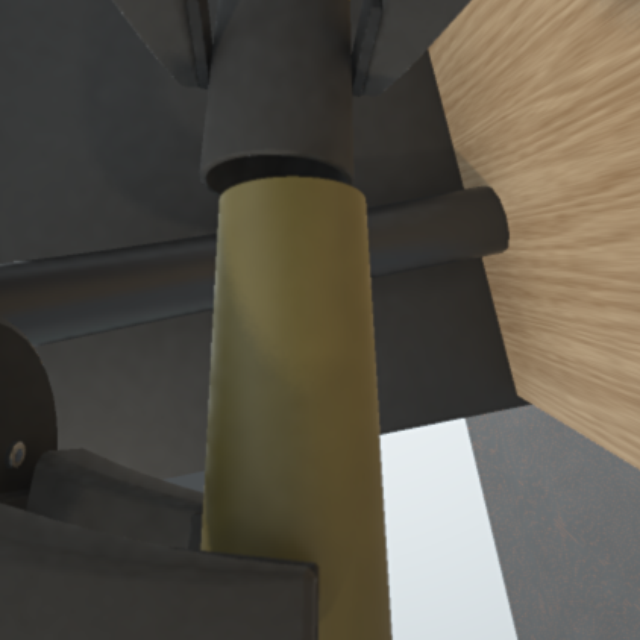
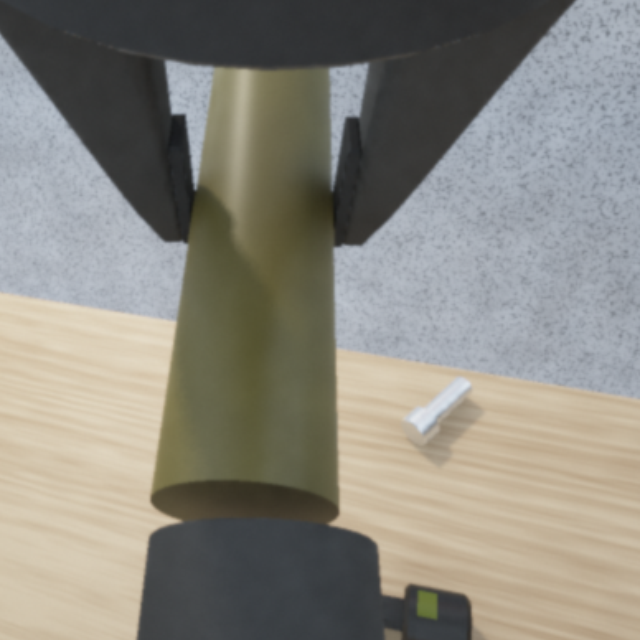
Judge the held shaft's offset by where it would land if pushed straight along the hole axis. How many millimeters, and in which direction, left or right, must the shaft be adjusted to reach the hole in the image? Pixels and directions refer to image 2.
2.8 mm, right
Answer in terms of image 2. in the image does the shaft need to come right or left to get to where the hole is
right
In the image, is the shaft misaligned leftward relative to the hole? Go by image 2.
Yes
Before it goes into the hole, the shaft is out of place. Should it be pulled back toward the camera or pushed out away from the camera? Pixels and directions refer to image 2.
Pulled back
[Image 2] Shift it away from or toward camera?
Toward
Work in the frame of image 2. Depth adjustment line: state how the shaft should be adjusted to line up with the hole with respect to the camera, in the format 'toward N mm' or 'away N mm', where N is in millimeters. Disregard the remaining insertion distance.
toward 4.0 mm
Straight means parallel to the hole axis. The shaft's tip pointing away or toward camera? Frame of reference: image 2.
toward
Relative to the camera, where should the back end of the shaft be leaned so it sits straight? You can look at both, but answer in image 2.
Toward the camera
